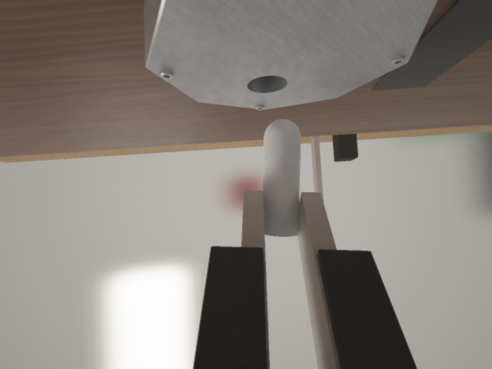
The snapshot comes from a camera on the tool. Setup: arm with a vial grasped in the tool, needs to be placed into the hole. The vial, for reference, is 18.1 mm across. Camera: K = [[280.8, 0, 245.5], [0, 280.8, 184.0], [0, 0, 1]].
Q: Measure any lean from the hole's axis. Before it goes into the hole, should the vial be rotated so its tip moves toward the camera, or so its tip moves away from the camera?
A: It should be rotated so its tip moves away from the camera.

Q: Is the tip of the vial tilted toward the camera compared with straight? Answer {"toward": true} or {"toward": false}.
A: {"toward": true}
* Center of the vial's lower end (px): [282, 119]
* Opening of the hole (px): [267, 84]
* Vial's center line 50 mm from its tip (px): [279, 221]
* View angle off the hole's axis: 67°
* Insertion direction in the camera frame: [-0.05, -1.00, 0.07]
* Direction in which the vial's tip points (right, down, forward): [0.03, -1.00, 0.01]
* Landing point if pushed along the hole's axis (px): [280, 83]
